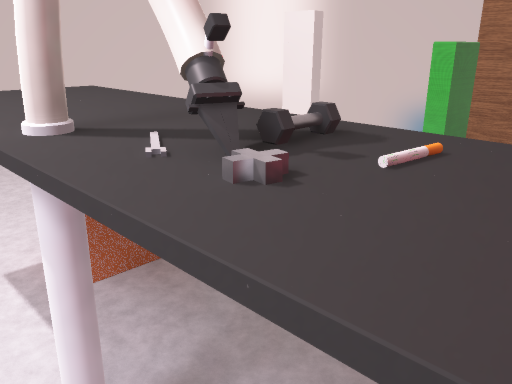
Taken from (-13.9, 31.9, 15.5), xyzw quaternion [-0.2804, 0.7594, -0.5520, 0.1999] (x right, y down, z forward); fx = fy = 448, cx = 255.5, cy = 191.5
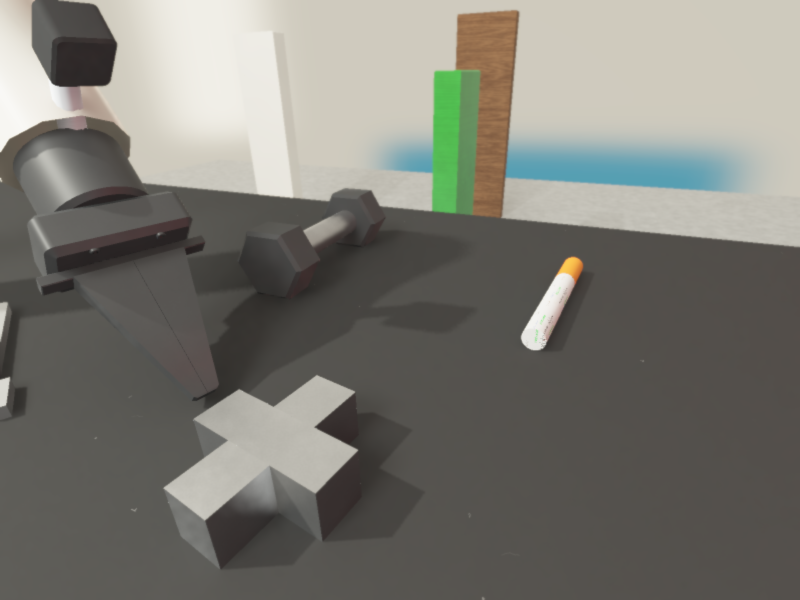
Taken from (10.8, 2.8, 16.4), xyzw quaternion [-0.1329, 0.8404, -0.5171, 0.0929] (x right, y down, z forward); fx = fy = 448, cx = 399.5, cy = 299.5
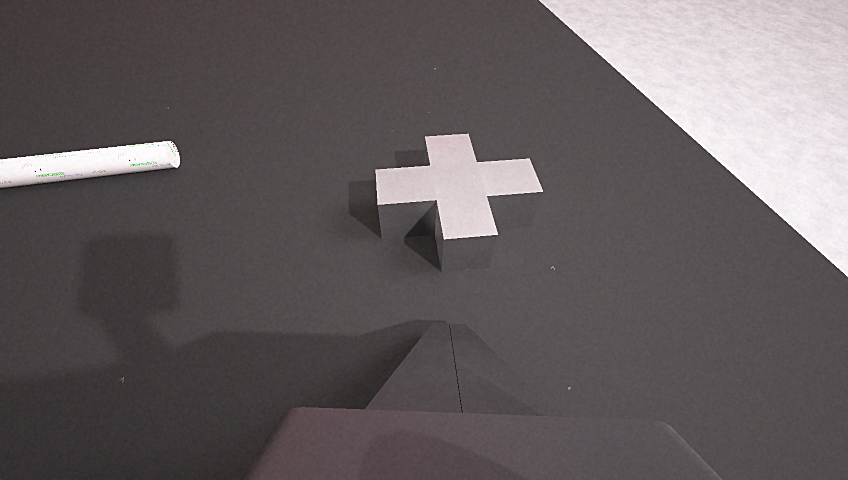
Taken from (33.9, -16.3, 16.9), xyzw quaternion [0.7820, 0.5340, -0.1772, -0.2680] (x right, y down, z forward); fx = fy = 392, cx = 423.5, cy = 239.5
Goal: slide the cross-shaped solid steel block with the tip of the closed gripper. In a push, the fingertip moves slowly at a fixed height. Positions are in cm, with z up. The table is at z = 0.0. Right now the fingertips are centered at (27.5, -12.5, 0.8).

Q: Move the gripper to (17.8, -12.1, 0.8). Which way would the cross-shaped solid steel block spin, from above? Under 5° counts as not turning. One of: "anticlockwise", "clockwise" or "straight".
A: clockwise
